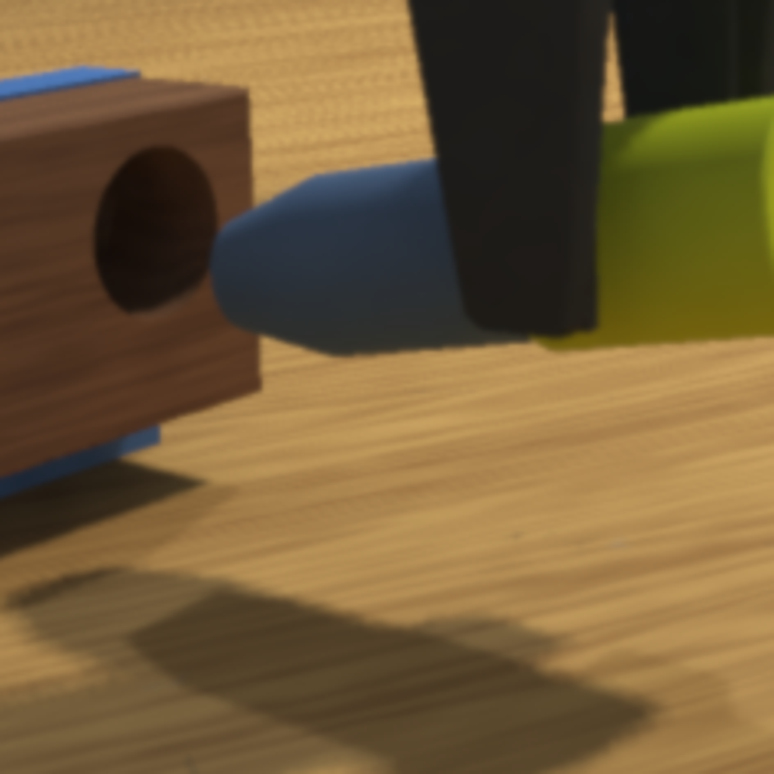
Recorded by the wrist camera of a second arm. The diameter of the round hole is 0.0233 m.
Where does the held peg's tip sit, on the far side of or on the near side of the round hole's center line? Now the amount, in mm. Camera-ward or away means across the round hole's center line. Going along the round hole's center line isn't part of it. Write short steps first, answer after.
Leading end at (246, 274), round hole at (157, 232)
Gap along the axis ≈ 19.4 mm
Pushed straight in, it lands at (139, 257)
Its miss has a component of 13.2 px to the near side
Scale that way ≈ 5.35 px/mm
Offset = 13.2 / 5.35 = 2.5 mm
Answer: 2.5 mm to the near side

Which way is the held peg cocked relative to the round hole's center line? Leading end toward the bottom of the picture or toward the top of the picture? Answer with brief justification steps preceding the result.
Leading end at (246, 274)
50 mm back along its center line: (594, 237)
If it were straight, that would be at (572, 329)
The difference has a component of 94.8 px toward the top of the picture
At about 8.99 px/mm, that's 94.8 / 8.99 = 10.5 mm
Its tail end leans asin(10.5 / 50) = 12° that way, so its leading end points toward the bottom of the picture
Answer: down

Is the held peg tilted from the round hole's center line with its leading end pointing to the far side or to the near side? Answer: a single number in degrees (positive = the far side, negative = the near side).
-4

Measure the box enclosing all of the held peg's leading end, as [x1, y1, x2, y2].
[210, 218, 281, 331]

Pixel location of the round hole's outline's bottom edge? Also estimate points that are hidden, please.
(143, 319)

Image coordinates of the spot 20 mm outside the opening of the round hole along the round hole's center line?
(266, 250)

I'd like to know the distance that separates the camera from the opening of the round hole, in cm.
29.9 cm
